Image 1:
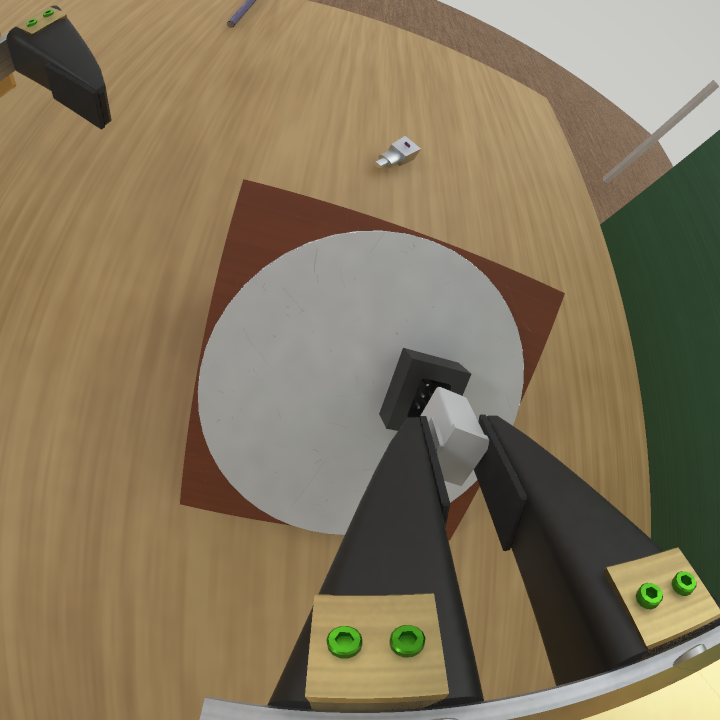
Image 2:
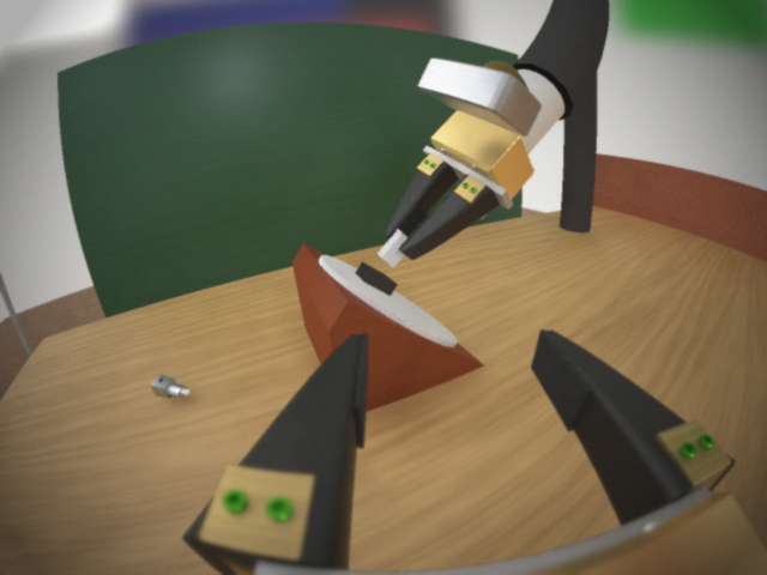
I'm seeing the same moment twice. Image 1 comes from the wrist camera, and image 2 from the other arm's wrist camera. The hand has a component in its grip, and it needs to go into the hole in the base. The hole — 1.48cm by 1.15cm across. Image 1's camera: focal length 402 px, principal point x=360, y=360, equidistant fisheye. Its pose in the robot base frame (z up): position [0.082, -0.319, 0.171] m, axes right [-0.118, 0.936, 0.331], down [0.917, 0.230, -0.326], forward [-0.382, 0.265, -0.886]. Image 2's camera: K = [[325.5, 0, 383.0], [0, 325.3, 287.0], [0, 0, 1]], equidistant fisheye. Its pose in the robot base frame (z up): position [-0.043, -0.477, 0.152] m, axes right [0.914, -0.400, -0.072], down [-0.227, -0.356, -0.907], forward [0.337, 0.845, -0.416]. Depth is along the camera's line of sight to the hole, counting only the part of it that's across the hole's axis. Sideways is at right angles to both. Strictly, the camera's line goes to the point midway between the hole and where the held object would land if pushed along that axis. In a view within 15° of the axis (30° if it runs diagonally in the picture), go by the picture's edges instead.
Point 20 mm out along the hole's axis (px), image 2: x=393, y=250
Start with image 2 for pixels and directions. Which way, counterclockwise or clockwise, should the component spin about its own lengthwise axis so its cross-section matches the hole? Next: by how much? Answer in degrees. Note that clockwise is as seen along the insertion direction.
Counterclockwise, 6 deg
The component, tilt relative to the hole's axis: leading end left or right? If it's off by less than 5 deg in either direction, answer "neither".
Left
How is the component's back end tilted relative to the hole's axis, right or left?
Right
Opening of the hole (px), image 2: x=379, y=272
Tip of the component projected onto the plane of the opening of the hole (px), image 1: x=430, y=396
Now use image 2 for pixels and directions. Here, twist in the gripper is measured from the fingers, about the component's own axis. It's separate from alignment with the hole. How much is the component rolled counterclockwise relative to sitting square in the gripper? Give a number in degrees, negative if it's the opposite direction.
-24
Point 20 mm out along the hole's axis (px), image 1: x=452, y=431
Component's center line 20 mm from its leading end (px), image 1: x=455, y=448
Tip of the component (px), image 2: x=385, y=260
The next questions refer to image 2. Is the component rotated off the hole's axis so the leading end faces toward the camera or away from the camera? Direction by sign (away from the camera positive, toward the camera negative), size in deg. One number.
5
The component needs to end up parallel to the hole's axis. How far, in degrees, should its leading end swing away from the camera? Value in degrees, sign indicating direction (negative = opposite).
-5
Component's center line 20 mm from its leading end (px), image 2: x=402, y=241
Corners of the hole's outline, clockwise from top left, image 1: x=421, y=377, x=452, y=384, x=436, y=423, x=406, y=417
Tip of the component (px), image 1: x=441, y=410
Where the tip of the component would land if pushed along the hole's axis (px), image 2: x=378, y=271
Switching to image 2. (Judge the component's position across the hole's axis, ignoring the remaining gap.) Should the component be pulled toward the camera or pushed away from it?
pushed
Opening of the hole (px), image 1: x=429, y=401
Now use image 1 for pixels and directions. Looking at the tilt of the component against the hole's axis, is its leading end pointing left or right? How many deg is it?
Right, 10 deg
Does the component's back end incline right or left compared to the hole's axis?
Left
